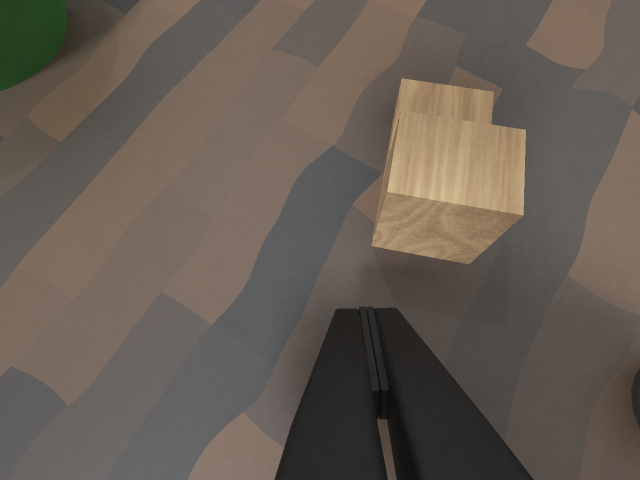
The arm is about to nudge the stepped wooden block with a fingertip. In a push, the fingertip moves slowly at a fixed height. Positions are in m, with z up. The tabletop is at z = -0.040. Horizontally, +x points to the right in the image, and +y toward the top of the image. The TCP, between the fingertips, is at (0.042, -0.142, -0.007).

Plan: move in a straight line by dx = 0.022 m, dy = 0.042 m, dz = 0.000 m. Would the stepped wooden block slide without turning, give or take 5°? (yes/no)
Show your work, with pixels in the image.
The push goes from (365, 319) to (423, 202).
In the image, it goes mostly up.
The center of mass is at (438, 174). Projected to the push's height, it's at (447, 156).
The push's line passes through the center of mass.
Pushing up, through the center of mass, slides it with almost no turn.
Answer: yes
